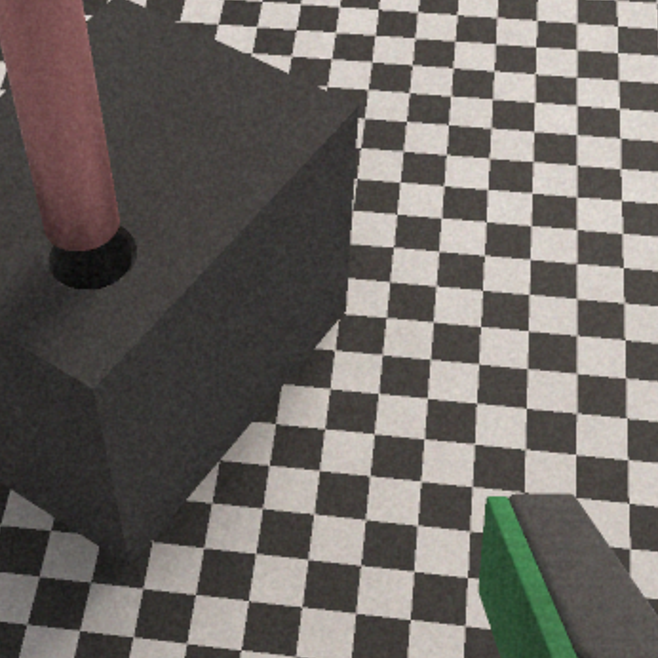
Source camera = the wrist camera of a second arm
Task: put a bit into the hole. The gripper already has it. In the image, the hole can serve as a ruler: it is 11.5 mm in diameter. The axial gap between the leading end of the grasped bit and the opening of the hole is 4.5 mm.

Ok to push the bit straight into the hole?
Not yet. Tilt the bit's back end 3° toward the viewer, pivoting on its bottom. Then slide it straight in.
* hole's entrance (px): (89, 254)
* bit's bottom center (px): (82, 229)
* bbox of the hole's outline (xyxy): [47, 222, 132, 286]
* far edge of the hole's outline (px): (84, 223)
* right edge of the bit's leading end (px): (112, 224)
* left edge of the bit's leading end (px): (53, 234)
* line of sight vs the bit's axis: 47°
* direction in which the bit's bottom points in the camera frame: [0.05, 0.60, 0.80]
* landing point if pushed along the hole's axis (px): (87, 252)
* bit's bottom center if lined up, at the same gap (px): (85, 231)
